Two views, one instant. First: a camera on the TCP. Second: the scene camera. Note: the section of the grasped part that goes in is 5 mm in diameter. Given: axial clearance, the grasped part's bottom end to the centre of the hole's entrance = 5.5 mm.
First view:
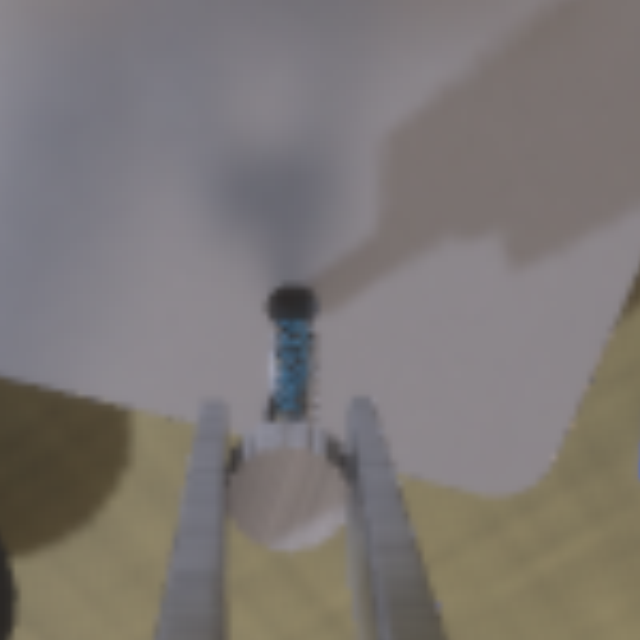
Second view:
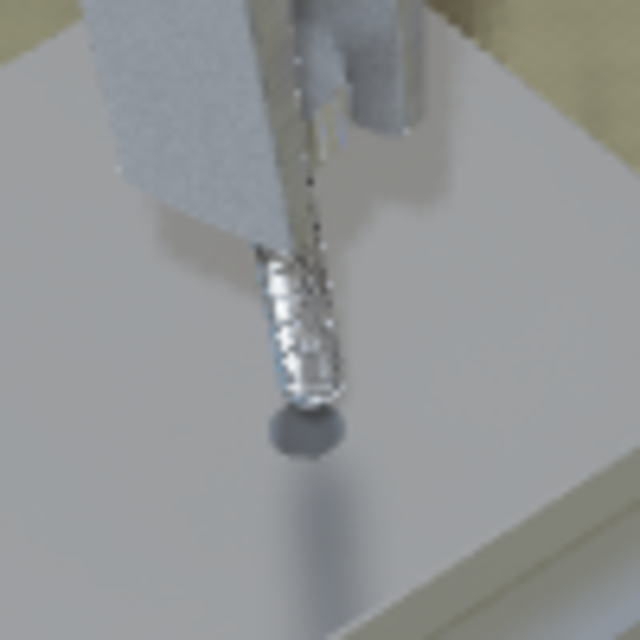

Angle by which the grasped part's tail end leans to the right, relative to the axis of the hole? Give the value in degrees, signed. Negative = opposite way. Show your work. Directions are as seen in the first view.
Leading end at [293, 338]
30 mm back along its center line: [288, 486]
If it were straight, that would be at [303, 488]
The difference has a component of 15.5 px to the left
At about 10.56 px/mm, that's 15.5 / 10.56 = 1.5 mm
Its tail end leans asin(1.5 / 30) = 3° that way, so its leading end points to the right
Answer: -3
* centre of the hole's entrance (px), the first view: [292, 307]
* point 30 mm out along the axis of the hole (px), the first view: [302, 448]
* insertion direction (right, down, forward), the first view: [-0.01, -0.55, 0.83]
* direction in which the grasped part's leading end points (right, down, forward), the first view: [0.04, -0.55, 0.83]
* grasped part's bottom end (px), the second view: [311, 383]
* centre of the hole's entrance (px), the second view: [306, 429]
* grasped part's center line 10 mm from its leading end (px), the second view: [295, 291]
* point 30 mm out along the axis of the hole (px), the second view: [272, 137]
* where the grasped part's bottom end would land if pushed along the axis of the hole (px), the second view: [317, 434]
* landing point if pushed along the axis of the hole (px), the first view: [292, 315]

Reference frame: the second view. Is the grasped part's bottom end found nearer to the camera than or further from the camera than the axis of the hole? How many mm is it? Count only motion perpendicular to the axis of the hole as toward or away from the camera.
0.7 mm nearer
